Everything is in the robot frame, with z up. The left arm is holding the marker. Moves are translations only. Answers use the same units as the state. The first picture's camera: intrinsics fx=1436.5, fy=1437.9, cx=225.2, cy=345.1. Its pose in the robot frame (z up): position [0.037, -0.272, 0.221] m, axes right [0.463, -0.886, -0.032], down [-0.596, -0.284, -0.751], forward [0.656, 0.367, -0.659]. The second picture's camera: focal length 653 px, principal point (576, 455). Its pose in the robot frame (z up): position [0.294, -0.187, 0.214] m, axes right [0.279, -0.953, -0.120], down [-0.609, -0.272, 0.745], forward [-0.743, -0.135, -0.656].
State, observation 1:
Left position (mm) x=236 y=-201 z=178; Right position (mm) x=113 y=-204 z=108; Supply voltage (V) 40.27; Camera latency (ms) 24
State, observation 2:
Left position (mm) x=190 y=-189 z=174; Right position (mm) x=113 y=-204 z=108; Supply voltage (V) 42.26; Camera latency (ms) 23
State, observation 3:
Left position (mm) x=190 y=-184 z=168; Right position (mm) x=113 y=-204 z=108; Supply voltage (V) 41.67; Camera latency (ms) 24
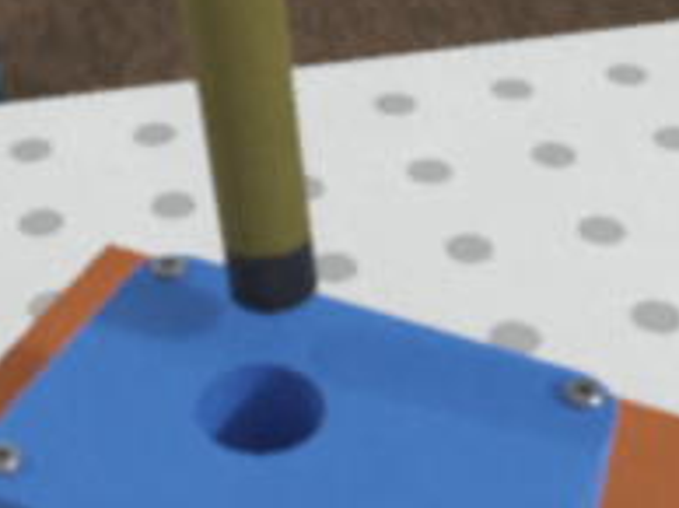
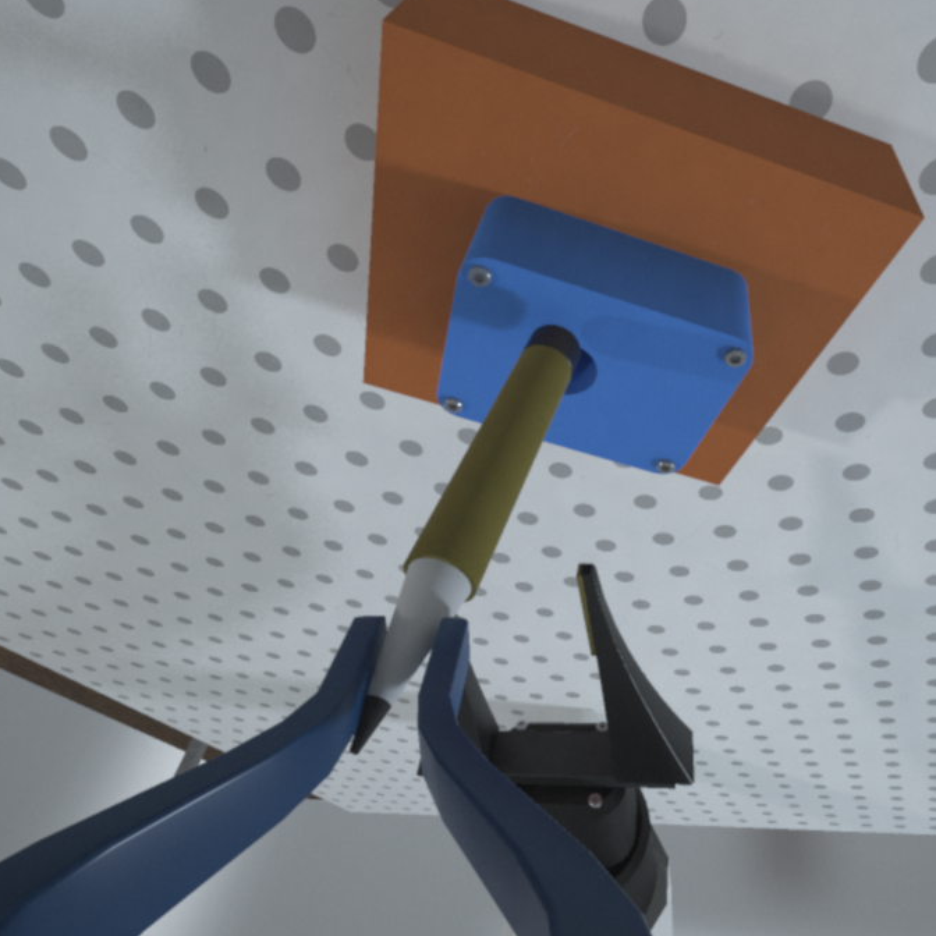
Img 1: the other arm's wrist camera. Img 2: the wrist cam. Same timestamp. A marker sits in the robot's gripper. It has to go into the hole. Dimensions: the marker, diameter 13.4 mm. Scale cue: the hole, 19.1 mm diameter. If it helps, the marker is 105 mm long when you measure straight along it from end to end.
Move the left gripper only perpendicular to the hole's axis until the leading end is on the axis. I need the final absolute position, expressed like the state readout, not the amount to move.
x=175 y=-189 z=168

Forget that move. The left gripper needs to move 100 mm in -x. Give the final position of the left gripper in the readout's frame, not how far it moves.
x=90 y=-184 z=168

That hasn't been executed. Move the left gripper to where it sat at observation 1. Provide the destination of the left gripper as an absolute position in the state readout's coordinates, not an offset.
x=236 y=-201 z=178
